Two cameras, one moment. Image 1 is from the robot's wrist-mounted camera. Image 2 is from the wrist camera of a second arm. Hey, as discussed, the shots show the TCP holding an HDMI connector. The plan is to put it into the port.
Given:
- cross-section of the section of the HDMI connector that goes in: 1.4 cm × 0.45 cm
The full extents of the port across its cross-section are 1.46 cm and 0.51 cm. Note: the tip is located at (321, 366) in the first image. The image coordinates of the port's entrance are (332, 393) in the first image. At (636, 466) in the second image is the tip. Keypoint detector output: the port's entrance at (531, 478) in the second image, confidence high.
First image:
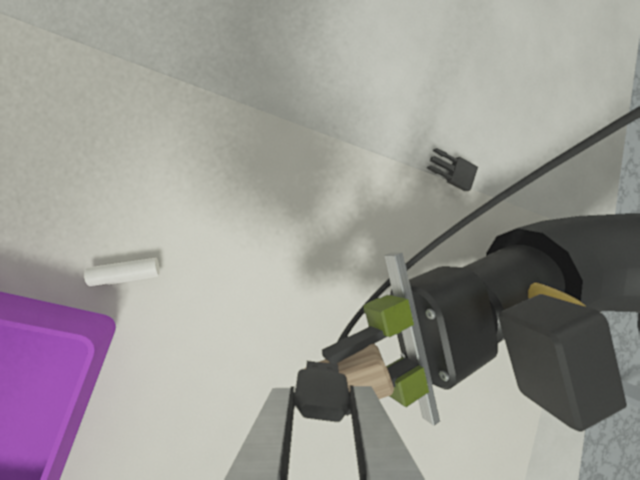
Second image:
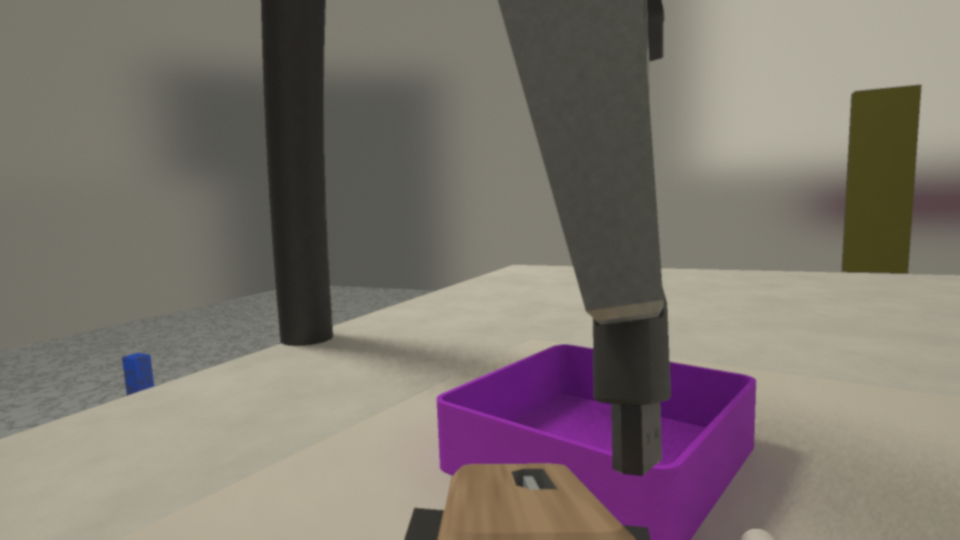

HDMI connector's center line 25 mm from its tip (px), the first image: (322, 404)
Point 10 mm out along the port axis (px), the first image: (333, 408)
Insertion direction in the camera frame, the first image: [0.00, -0.15, 0.99]
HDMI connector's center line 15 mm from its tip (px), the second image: (634, 357)
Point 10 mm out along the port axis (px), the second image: (530, 404)
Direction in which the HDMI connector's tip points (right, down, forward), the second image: [-0.02, 0.98, -0.18]
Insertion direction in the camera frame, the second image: [0.00, 0.98, -0.18]
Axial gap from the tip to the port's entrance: 1.5 mm
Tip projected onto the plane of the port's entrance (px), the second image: (637, 477)
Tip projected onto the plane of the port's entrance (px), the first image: (321, 364)
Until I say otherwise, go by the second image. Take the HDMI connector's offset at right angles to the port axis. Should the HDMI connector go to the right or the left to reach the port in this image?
The left
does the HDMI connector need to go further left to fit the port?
yes
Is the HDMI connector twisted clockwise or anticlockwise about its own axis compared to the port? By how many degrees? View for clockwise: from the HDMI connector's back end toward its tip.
Clockwise, 28 degrees
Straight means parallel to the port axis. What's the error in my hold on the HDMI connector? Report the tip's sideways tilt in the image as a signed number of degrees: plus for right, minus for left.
-2°
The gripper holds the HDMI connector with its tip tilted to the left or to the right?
The tip is tilted to the left.
